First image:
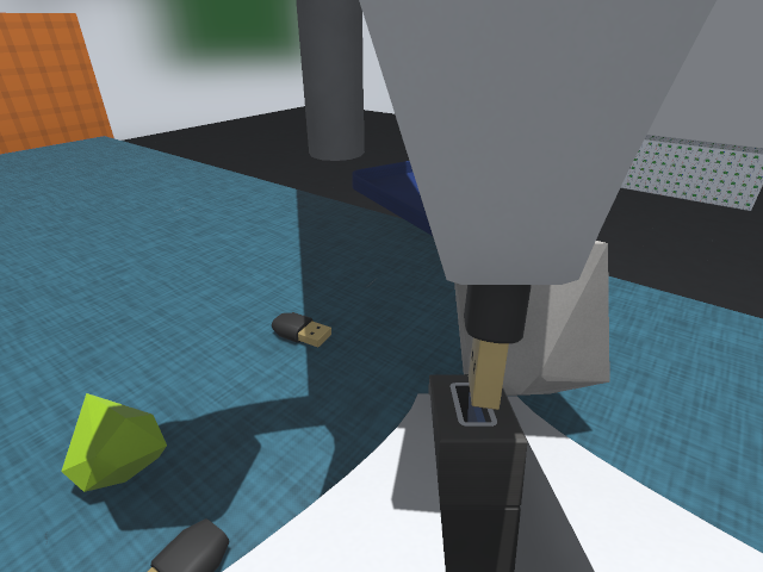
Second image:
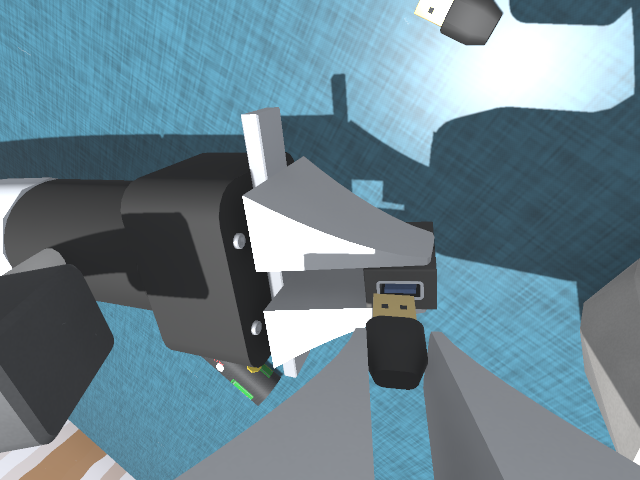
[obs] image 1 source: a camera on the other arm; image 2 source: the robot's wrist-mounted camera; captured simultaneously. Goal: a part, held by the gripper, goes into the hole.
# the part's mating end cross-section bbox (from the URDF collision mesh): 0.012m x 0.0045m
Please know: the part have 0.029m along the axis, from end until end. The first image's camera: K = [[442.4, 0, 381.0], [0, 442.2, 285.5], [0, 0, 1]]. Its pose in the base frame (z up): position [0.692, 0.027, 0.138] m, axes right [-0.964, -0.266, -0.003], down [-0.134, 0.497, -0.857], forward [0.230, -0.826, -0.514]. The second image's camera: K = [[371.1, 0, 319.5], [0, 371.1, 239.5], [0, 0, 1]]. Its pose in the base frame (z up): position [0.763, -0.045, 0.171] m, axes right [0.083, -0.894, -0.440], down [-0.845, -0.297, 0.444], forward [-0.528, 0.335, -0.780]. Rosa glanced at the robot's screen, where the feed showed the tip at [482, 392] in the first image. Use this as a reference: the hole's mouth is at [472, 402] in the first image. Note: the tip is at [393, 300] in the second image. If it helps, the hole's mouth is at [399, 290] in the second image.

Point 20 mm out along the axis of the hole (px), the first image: [476, 300]
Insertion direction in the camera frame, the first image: [0.02, 0.95, 0.31]
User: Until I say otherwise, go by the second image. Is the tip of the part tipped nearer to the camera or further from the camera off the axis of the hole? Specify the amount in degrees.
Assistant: Nearer, 5°
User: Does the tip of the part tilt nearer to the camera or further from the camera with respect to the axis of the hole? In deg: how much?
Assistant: Nearer, 5°
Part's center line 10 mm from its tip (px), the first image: [489, 339]
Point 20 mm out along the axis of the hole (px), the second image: [396, 332]
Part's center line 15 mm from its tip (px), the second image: [394, 336]
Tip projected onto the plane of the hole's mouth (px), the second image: [393, 293]
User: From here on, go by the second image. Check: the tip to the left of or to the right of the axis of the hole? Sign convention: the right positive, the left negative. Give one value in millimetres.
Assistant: -1.7
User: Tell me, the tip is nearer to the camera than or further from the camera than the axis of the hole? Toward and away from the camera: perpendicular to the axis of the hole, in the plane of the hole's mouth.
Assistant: Further
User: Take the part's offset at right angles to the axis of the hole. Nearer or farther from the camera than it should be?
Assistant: farther
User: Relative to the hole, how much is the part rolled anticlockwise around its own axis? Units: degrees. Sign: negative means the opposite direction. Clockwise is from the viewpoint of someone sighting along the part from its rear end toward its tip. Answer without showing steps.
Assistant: -7
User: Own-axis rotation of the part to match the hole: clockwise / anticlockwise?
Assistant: Anticlockwise
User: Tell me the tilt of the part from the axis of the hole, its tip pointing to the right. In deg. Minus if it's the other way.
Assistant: -5
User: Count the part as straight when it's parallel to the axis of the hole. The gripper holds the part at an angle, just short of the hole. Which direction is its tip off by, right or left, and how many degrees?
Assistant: Left, 5 degrees
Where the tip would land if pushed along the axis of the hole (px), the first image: [481, 408]
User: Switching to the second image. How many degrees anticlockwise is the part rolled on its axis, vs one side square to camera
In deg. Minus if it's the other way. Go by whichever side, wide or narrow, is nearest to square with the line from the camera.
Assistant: -6
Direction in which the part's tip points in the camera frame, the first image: [-0.07, 0.97, 0.23]
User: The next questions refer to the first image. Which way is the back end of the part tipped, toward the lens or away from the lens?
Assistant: Away from the lens
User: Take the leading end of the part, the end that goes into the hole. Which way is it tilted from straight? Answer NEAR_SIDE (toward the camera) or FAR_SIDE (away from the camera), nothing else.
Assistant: NEAR_SIDE
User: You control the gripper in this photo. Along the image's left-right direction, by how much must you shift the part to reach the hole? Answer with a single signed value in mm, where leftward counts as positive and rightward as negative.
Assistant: +1.7 mm
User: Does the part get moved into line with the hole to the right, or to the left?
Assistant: left
